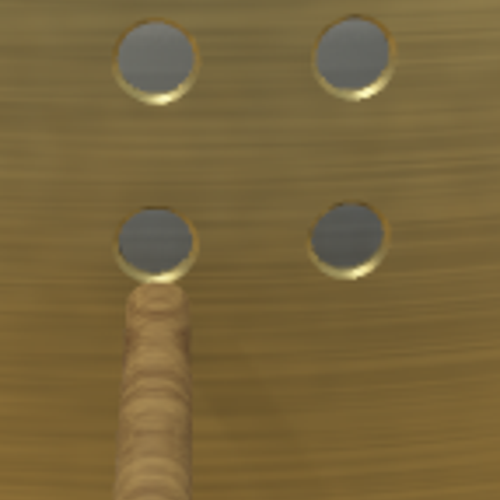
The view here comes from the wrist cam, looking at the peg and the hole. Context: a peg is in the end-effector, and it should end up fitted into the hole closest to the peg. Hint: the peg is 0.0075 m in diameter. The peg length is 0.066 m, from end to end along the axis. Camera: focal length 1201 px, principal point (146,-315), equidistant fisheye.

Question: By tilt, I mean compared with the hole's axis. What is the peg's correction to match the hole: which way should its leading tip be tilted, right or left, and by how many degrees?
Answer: Left, 1.6 degrees

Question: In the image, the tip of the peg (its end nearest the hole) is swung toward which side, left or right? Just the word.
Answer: right

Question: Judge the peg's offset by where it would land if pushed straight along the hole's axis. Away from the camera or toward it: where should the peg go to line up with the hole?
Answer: Toward it

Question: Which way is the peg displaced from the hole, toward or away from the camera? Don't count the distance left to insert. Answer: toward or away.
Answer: away

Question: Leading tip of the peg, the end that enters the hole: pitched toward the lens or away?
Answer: Toward the lens
